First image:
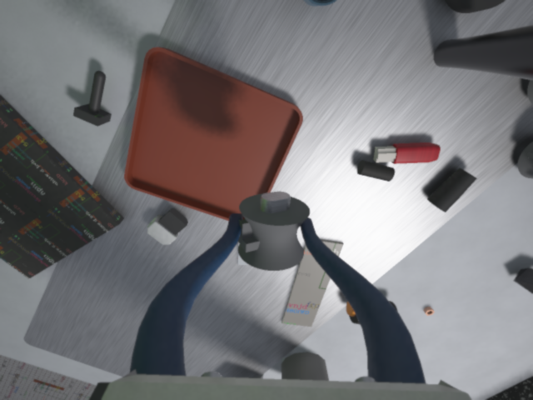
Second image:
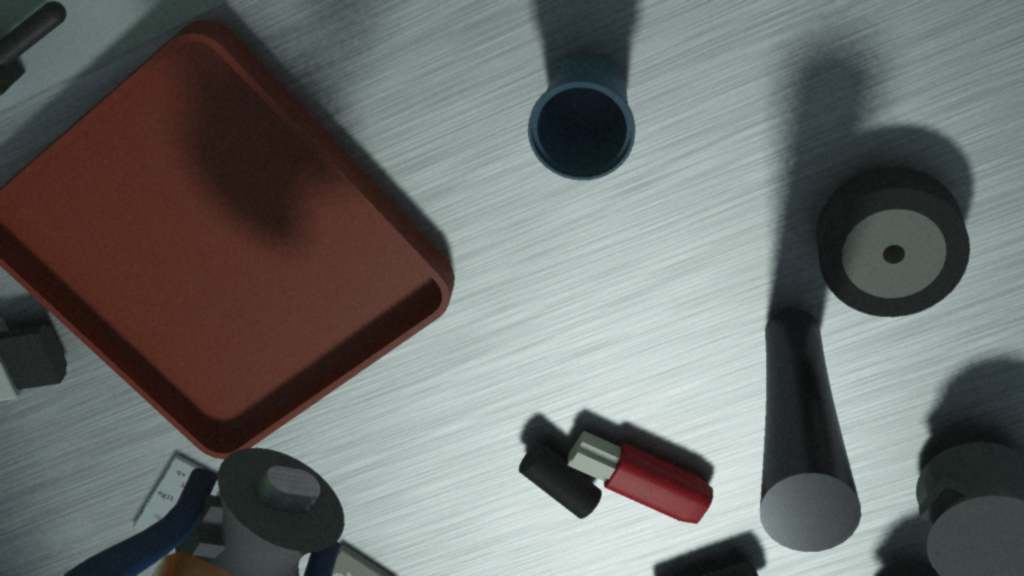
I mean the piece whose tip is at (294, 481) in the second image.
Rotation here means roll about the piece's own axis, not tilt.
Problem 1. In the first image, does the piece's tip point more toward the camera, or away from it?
toward
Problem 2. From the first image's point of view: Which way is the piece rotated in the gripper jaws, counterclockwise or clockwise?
counterclockwise
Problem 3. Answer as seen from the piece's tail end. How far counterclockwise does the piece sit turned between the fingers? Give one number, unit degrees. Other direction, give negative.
-27.8
